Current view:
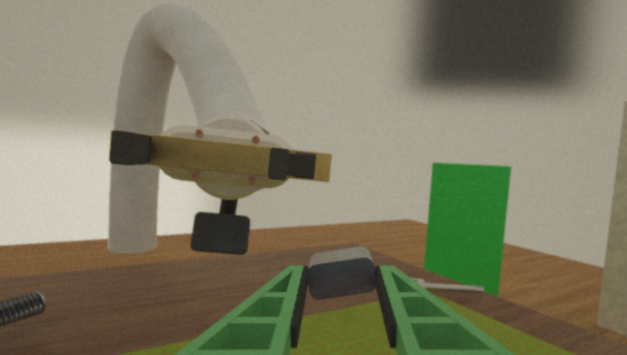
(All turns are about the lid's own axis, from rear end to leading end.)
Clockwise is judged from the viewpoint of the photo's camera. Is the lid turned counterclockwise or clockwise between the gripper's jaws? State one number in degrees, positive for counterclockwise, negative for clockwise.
9

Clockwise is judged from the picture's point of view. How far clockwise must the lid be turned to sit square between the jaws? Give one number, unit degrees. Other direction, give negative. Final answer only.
9

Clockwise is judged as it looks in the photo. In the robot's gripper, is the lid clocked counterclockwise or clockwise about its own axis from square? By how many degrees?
Counterclockwise, 9°

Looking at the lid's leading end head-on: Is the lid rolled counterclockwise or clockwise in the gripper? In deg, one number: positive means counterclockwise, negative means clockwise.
-9
